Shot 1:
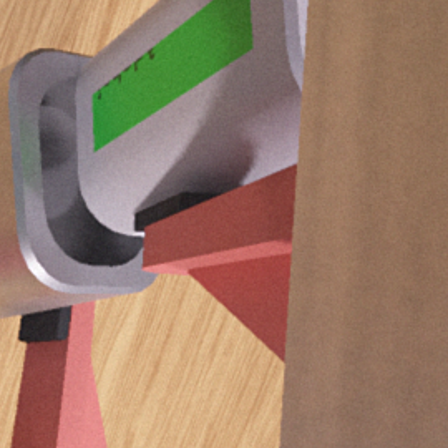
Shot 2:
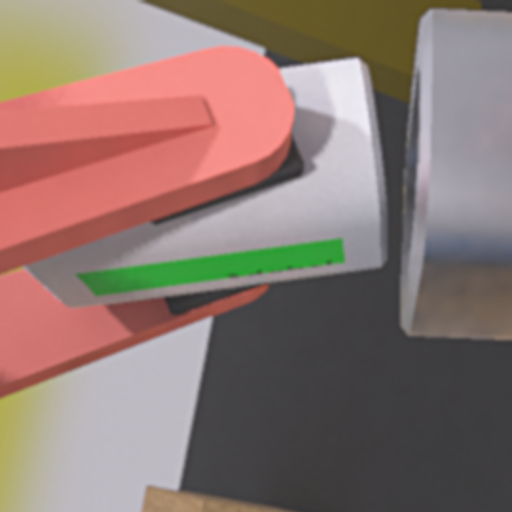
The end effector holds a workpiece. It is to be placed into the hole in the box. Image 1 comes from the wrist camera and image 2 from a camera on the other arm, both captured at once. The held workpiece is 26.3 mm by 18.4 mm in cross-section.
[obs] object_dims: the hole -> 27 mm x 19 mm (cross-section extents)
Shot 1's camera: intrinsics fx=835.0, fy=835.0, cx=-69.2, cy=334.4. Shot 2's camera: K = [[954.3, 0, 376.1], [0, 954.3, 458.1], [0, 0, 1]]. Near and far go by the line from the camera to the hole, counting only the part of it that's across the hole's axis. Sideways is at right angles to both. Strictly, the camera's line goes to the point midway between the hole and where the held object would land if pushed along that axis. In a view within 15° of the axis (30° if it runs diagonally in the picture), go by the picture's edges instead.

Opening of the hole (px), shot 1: (95, 171)
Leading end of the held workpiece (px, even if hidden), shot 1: (132, 145)
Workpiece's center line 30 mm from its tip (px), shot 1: (291, 46)
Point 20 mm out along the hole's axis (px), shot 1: (205, 128)
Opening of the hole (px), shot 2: (410, 186)
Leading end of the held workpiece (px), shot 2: (376, 169)
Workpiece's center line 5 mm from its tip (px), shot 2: (333, 174)
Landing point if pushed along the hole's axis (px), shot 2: (409, 170)
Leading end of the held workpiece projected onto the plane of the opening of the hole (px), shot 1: (113, 152)

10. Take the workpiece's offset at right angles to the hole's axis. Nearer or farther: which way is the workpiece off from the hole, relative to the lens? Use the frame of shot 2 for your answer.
Farther

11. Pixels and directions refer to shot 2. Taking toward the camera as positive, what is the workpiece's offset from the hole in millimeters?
-4.5 mm

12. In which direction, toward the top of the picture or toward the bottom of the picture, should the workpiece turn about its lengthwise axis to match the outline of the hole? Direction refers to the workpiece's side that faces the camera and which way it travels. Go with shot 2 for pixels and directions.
Up

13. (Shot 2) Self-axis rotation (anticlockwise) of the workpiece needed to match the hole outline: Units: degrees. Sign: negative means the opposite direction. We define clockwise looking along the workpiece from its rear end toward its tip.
4

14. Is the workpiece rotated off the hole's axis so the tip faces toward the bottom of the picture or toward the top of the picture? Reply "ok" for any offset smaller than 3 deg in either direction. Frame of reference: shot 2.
Up

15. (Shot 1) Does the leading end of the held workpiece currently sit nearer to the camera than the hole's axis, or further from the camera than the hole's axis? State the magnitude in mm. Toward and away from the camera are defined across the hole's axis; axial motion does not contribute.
Further, 4.6 mm

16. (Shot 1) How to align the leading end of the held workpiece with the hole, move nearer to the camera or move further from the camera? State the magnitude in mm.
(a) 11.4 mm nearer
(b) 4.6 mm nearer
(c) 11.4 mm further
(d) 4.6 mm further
b
